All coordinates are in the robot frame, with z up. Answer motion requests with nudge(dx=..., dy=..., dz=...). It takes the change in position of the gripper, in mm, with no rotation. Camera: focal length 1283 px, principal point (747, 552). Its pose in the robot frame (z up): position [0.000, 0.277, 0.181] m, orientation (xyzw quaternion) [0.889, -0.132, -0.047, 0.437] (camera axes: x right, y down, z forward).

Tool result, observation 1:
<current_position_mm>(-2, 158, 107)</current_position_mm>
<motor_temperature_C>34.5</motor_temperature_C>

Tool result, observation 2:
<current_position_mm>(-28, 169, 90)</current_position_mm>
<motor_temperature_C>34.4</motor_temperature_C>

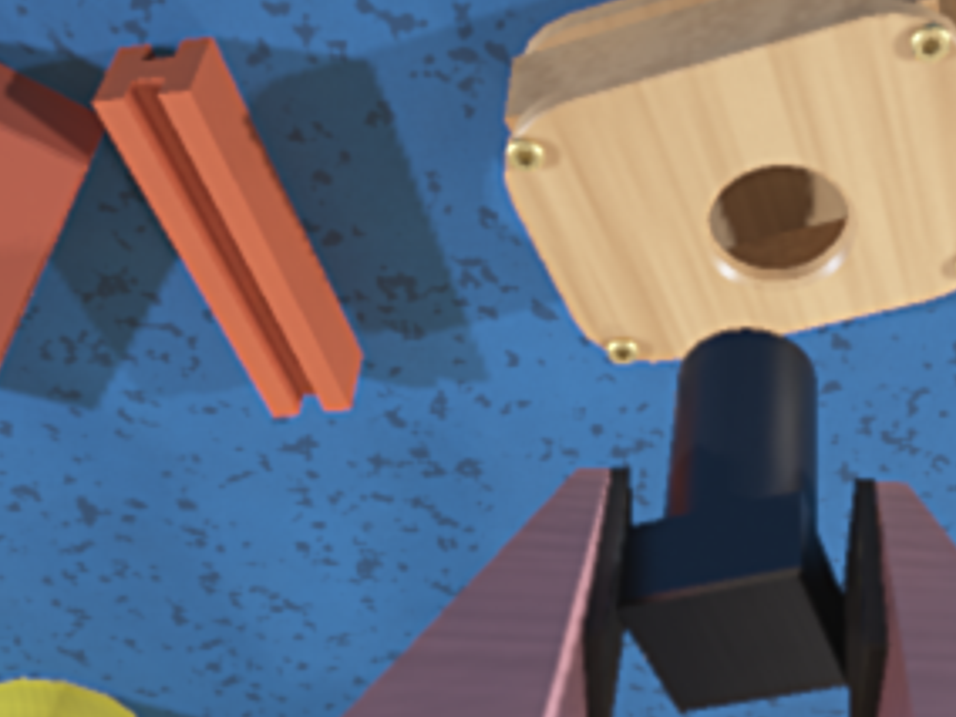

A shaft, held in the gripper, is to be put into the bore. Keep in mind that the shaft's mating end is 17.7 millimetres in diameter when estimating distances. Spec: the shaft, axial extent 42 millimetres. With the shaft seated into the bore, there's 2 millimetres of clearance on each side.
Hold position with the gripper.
nudge(dx=0, dy=0, dz=0)
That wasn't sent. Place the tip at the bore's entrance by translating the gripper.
nudge(dx=3, dy=-10, dz=-41)
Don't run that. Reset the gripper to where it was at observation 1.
nudge(dx=26, dy=-11, dz=17)
